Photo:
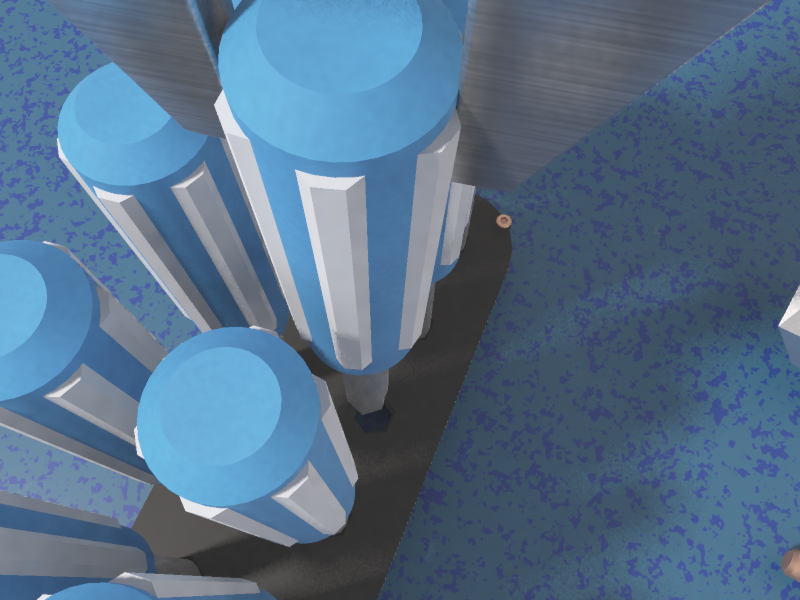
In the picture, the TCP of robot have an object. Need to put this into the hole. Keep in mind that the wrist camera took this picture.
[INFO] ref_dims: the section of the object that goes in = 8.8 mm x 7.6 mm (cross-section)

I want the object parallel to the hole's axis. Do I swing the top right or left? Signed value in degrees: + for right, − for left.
-1

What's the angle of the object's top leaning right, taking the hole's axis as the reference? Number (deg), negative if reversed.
1

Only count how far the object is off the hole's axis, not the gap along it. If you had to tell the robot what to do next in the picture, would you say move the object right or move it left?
I'd say move it right.

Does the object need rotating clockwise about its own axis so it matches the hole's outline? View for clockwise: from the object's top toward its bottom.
yes

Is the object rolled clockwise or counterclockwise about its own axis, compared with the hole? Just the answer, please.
counterclockwise

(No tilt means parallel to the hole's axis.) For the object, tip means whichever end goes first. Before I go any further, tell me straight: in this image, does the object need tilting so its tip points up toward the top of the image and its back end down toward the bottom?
No

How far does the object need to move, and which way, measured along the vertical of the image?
0.6 mm toward the bottom
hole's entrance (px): [372, 414]
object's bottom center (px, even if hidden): [367, 395]
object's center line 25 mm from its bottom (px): [365, 367]
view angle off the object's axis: 12 degrees
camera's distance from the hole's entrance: 17.0 cm

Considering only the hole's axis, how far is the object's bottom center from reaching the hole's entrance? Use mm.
Unclear when looking along the axis: roughly 2 to 20 mm. A side view would help.
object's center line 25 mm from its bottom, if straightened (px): [361, 361]
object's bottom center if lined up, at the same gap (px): [370, 398]
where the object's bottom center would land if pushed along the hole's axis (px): [369, 411]
